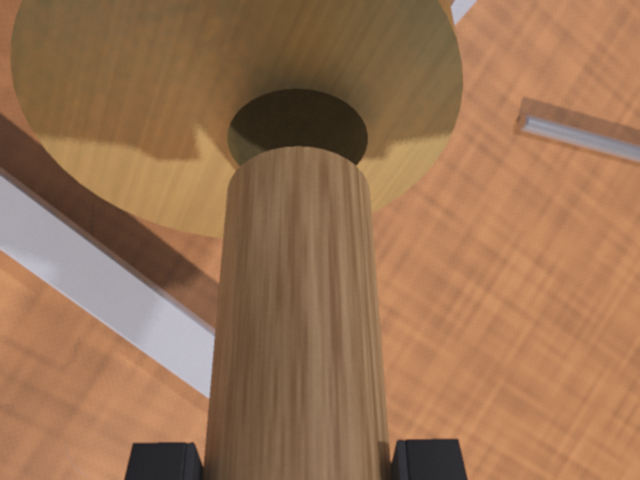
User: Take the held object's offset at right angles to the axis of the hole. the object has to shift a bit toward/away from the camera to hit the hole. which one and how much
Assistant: toward, 3.6 mm
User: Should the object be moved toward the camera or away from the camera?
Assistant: toward the camera
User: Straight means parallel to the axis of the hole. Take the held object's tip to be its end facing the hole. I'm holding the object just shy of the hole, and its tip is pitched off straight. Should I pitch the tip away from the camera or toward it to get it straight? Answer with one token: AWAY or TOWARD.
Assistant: TOWARD
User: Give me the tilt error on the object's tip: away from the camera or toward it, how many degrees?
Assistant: Away from the camera, 2°
